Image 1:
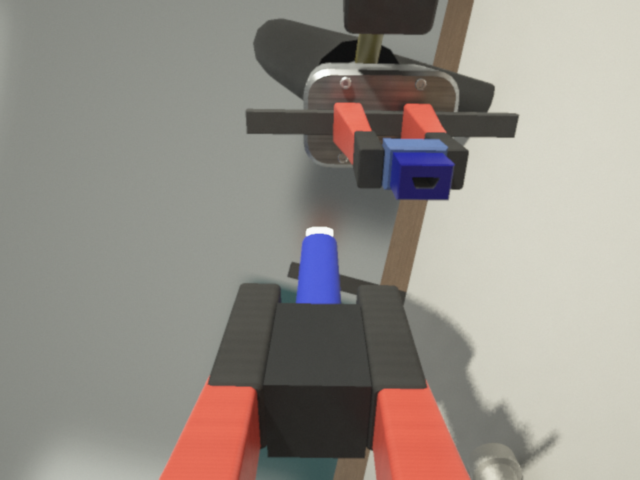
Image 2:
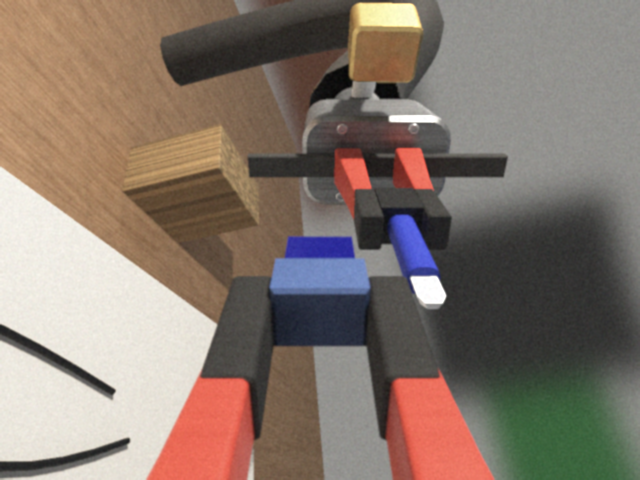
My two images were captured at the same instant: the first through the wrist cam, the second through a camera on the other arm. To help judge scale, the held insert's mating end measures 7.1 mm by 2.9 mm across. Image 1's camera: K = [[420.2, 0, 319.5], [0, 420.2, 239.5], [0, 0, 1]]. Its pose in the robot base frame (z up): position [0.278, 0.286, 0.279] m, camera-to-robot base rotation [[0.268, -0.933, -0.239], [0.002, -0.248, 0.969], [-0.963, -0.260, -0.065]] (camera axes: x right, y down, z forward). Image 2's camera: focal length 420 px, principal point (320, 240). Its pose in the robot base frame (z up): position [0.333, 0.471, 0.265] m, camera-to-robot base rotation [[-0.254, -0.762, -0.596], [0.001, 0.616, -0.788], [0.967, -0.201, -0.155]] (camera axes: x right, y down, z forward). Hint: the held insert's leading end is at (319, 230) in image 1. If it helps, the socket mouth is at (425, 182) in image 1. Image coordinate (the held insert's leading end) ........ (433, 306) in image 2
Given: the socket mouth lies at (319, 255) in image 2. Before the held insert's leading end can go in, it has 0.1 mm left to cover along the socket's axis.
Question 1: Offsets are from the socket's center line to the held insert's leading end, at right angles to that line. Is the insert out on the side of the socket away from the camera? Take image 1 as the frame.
Yes

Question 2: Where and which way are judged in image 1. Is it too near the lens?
No

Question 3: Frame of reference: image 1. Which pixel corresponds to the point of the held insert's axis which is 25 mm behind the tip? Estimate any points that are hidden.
(319, 275)

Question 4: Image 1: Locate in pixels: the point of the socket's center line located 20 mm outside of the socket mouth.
(444, 210)

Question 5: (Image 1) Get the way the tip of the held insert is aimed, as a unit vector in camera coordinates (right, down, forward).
[0.01, -0.43, 0.90]

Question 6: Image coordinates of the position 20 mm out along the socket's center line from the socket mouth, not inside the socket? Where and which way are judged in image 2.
(319, 219)

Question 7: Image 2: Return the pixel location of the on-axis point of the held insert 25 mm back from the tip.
(413, 256)

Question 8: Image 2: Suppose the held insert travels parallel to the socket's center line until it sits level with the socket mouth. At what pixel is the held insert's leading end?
(433, 306)

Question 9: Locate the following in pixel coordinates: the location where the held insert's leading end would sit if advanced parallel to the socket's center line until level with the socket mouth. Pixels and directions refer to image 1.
(319, 230)

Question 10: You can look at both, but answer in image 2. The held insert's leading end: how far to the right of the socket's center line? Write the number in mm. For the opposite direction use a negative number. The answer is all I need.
23.3

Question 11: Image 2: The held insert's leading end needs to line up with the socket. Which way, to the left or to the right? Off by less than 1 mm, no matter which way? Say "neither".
Left
